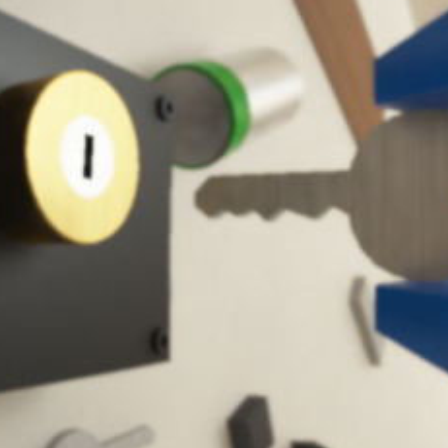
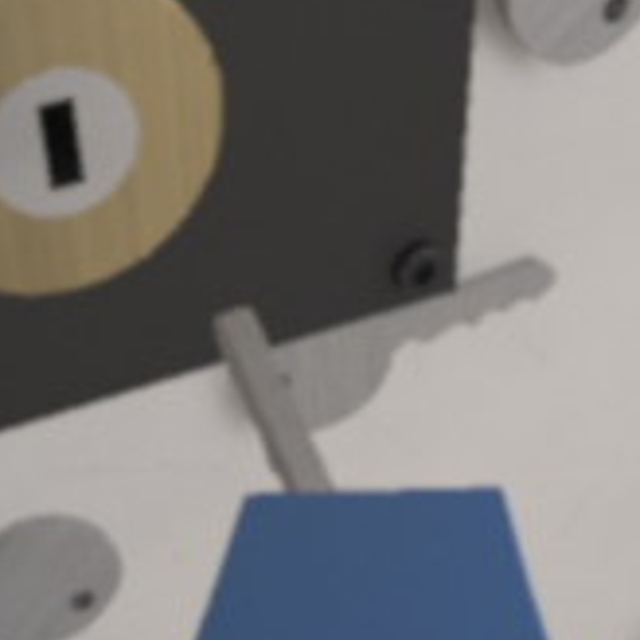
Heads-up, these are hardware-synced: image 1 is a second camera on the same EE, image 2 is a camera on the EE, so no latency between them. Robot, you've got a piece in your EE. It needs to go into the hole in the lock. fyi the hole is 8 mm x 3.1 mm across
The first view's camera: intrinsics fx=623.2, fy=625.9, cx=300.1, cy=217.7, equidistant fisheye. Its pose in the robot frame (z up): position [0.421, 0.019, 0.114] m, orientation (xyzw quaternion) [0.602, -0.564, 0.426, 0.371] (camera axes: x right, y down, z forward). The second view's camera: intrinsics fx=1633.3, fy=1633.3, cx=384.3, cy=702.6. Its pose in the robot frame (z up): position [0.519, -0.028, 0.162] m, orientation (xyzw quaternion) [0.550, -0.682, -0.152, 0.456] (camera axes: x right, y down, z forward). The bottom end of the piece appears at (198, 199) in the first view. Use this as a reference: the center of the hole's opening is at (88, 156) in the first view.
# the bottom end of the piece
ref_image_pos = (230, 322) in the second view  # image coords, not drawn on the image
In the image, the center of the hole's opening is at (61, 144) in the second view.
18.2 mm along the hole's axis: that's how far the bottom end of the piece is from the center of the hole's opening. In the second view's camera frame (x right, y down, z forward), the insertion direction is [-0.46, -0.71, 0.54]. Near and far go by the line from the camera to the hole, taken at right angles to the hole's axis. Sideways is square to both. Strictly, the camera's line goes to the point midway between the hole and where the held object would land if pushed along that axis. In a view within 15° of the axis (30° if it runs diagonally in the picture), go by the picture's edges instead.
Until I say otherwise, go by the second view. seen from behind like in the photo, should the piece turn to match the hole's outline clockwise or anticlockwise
clockwise
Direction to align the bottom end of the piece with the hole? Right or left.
Left
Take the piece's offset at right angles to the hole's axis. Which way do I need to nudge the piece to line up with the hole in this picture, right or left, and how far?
Left, 3.2 mm
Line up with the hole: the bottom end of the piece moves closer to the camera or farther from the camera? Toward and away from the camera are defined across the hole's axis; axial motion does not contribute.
Closer
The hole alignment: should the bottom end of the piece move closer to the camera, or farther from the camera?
Closer
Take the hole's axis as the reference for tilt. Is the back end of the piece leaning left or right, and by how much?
Left, 7°
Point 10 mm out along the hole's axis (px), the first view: (135, 151)
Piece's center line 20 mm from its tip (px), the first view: (309, 197)
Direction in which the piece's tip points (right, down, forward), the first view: [-0.88, 0.00, 0.47]
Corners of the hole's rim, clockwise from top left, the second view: (36, 105), (73, 96), (85, 182), (50, 191)
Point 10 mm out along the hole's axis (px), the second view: (105, 211)
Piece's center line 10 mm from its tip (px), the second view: (267, 405)
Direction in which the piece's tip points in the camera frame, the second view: [-0.35, -0.77, 0.53]
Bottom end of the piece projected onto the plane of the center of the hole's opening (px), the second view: (145, 200)
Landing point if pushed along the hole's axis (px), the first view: (110, 204)
